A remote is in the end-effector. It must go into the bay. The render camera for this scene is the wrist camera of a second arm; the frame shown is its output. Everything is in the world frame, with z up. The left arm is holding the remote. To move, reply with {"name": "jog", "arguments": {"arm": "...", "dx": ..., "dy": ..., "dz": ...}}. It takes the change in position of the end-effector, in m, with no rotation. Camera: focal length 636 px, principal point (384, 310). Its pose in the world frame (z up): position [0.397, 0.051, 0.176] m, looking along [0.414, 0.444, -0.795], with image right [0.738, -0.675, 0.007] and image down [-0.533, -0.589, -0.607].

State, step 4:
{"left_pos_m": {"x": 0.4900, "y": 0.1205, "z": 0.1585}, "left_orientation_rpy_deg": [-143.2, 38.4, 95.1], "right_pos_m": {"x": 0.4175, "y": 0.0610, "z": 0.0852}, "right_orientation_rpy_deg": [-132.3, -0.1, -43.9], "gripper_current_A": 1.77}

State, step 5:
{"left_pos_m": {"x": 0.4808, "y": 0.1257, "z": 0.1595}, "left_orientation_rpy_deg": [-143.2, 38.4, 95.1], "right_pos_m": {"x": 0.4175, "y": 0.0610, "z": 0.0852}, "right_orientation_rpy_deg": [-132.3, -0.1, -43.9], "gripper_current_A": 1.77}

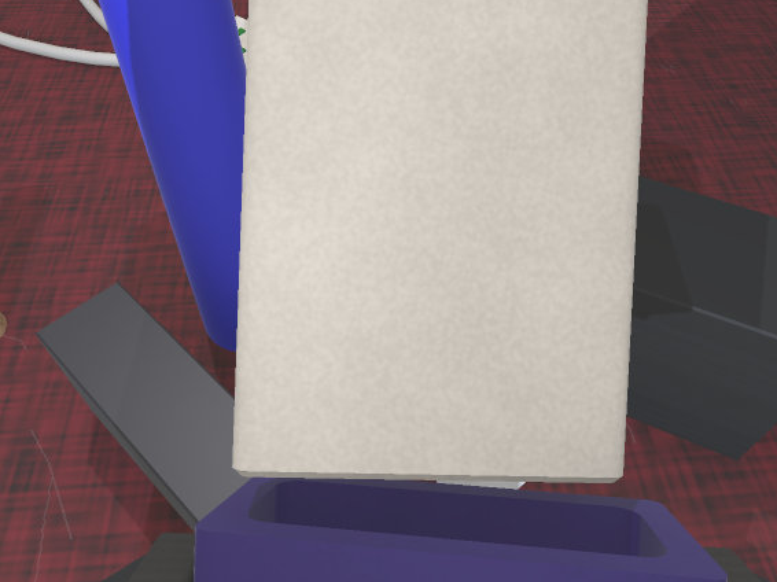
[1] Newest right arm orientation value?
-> [-132.3, -0.1, -43.9]
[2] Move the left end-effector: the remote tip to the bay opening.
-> {"name": "jog", "arguments": {"arm": "left", "dx": -0.0012, "dy": -0.0060, "dz": -0.0032}}
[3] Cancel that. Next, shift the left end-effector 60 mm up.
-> {"name": "jog", "arguments": {"arm": "left", "dx": 0.0000, "dy": 0.0000, "dz": 0.0600}}
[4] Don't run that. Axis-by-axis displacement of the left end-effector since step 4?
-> {"x": -0.0092, "y": 0.0052, "z": 0.0010}
